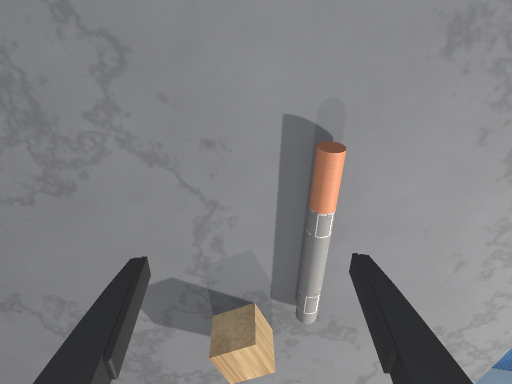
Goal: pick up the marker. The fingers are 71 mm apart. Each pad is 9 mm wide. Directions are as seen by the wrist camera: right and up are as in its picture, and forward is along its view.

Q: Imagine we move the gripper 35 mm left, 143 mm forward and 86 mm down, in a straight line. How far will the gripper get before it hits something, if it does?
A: About 152 mm
